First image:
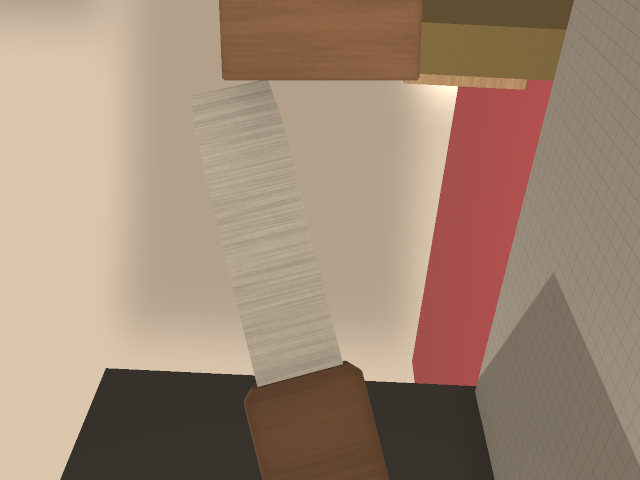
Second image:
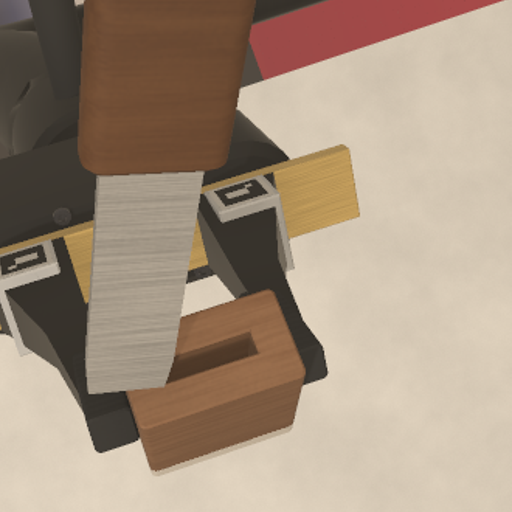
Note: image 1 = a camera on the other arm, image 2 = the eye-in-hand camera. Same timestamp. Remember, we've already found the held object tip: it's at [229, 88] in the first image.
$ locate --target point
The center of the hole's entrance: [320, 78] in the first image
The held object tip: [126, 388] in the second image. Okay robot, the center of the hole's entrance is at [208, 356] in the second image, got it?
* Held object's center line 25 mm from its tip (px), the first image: [263, 224]
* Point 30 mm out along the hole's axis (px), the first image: [321, 242]
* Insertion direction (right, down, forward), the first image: [0.00, -0.96, -0.28]
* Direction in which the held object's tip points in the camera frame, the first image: [-0.24, -0.97, 0.02]
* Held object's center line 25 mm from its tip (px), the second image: [137, 293]
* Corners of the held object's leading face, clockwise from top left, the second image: [87, 389], [163, 382], [164, 386], [88, 394]
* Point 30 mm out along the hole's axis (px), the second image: [207, 292]
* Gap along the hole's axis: 2 mm
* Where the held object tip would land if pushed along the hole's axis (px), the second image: [127, 391]
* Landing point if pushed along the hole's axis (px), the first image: [229, 78]

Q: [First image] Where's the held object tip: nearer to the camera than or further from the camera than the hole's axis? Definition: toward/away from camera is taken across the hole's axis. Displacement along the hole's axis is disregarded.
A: Further

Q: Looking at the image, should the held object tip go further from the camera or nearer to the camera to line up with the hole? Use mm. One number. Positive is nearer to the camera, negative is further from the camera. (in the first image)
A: 3

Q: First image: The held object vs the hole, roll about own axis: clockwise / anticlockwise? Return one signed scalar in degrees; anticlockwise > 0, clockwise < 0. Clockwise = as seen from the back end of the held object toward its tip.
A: -7

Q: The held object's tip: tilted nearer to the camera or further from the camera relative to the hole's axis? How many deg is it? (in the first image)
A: 18 deg further

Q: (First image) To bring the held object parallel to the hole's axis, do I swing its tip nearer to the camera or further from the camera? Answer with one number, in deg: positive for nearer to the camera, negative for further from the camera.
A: 18

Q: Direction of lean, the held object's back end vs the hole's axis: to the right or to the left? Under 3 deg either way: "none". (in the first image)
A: Right

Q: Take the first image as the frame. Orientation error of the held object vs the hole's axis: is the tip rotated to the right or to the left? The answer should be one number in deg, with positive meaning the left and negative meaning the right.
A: 13

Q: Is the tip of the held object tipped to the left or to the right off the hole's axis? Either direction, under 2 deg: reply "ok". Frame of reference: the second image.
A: Left

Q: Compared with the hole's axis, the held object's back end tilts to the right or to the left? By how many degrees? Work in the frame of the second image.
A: 11 deg right

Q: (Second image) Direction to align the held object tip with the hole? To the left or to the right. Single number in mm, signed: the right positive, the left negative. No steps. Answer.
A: 16

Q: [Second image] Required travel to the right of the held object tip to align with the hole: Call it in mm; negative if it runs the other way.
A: 16
